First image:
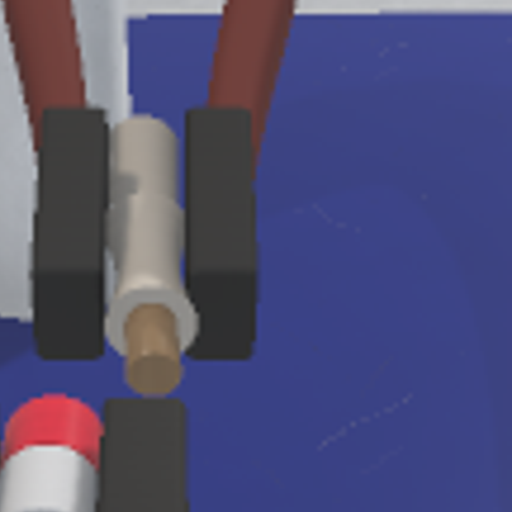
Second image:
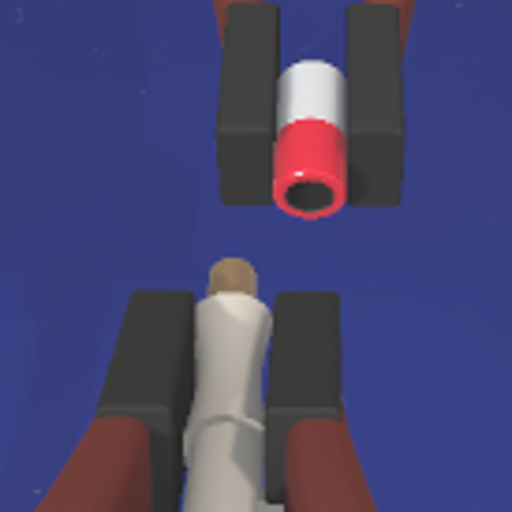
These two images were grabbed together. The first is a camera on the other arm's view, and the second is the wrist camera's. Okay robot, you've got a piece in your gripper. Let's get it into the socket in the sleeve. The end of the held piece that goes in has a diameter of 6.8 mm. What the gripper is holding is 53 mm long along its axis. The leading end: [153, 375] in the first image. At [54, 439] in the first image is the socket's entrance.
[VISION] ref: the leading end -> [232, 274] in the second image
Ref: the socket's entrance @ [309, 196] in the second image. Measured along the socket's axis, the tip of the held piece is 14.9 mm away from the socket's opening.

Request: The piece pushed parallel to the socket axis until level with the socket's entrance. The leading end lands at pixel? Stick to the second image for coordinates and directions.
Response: [238, 194]
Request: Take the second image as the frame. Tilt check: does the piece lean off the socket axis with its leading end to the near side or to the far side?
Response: Far side
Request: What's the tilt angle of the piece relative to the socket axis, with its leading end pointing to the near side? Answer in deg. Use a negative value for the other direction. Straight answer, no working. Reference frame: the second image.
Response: -11.8
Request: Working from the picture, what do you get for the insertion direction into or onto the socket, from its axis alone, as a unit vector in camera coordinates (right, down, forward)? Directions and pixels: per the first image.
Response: [0.01, 0.25, -0.97]
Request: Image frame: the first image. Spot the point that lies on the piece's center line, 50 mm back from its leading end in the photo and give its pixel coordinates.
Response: [141, 158]
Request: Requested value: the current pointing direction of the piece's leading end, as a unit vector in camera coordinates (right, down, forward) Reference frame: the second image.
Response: [-0.04, -0.47, 0.88]
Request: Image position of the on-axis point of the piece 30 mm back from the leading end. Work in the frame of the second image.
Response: [226, 437]
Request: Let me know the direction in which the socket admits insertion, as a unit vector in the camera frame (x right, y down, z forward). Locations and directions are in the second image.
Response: [0.01, -0.64, 0.77]
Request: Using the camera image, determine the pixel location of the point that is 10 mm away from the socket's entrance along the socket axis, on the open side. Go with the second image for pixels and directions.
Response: [308, 249]
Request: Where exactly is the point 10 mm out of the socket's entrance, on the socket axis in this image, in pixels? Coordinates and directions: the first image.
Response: [60, 397]
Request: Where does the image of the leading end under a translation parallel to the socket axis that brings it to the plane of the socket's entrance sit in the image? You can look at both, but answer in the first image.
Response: [152, 436]
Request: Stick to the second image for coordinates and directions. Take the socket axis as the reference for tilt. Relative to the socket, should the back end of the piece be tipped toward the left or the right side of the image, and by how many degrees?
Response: Toward the left side, 1.9 degrees
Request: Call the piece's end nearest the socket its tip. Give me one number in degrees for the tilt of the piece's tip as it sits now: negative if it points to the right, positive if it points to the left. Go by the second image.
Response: +1.9°
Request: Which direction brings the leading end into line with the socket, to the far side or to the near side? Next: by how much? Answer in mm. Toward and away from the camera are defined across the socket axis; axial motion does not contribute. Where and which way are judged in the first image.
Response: Far side, 1.2 mm
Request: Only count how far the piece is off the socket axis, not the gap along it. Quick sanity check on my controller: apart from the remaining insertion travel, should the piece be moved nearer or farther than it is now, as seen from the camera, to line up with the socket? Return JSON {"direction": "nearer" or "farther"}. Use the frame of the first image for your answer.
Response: {"direction": "farther"}
